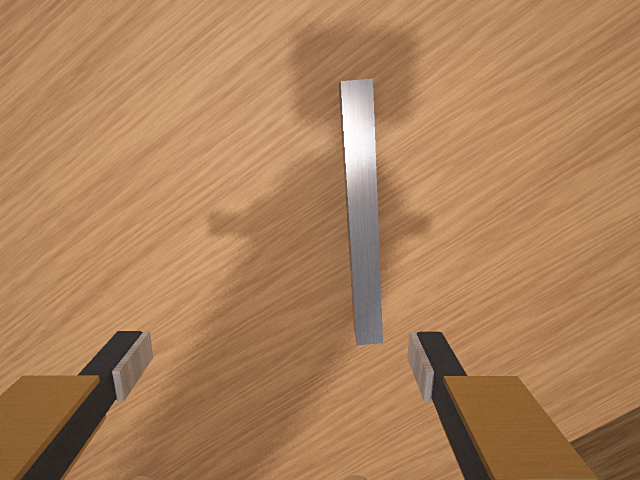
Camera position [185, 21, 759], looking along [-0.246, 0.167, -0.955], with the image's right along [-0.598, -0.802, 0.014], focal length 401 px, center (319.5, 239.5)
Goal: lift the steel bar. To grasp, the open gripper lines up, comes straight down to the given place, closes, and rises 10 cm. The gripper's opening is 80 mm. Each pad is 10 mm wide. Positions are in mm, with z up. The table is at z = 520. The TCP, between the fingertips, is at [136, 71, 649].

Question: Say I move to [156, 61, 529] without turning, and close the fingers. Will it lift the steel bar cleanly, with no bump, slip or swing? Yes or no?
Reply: No
